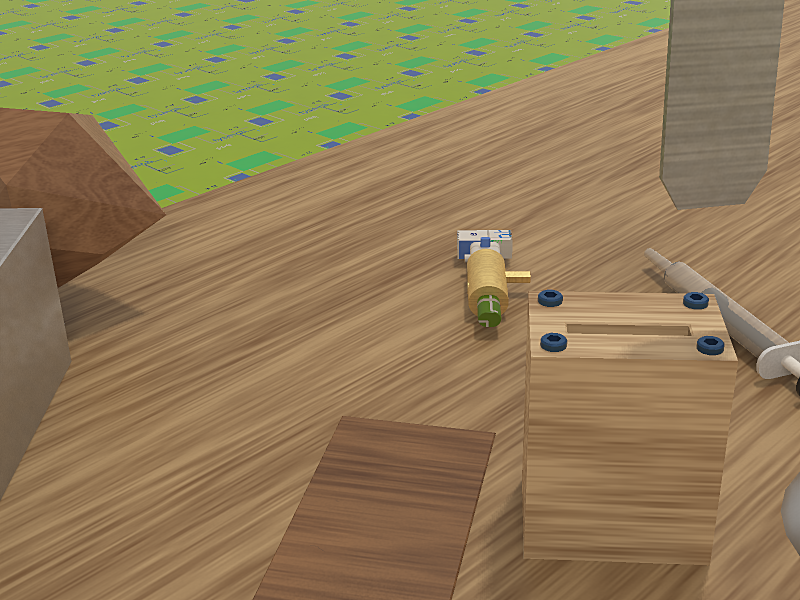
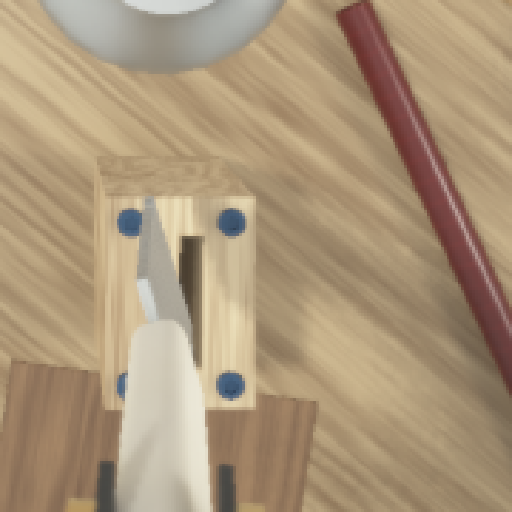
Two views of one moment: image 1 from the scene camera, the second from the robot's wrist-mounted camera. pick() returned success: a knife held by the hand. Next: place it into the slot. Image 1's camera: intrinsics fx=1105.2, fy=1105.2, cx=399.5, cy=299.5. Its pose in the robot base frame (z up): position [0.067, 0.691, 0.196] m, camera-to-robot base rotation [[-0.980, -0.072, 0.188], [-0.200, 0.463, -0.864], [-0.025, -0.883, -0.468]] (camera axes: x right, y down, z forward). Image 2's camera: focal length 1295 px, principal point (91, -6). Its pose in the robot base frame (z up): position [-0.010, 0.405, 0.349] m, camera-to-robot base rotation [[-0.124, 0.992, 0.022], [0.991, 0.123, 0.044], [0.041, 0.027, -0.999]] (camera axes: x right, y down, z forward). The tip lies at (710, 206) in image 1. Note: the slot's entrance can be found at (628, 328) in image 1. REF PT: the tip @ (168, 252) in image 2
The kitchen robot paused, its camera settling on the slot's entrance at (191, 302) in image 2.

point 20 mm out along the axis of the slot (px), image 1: (634, 254)
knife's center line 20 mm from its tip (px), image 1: (717, 123)
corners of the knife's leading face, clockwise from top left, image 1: (676, 208), (742, 202), (744, 203), (678, 210)
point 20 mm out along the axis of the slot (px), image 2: (202, 328)
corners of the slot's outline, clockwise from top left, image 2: (180, 236), (202, 236), (201, 368), (179, 368)
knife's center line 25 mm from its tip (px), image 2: (167, 284)
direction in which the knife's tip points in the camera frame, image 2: [0.06, -0.04, 1.00]
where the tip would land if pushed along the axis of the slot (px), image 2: (155, 222)
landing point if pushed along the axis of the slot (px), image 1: (698, 313)

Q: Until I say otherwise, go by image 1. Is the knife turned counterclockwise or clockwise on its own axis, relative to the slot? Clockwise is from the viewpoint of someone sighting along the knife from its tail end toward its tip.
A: counterclockwise

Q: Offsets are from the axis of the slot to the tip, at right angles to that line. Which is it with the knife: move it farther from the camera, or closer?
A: Move it closer to the camera, 11 mm.

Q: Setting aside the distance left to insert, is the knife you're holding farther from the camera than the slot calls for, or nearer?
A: Farther

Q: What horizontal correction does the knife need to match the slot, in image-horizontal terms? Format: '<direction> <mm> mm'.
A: left 16 mm

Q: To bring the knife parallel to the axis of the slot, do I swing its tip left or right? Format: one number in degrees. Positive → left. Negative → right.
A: +1

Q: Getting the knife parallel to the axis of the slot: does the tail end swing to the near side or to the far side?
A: near side

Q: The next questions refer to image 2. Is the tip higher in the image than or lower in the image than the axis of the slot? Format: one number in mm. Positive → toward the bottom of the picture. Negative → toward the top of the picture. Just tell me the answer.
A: -18

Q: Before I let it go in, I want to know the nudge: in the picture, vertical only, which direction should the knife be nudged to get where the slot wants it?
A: Down

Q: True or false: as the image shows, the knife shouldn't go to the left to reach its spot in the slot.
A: True

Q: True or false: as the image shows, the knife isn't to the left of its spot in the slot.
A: False
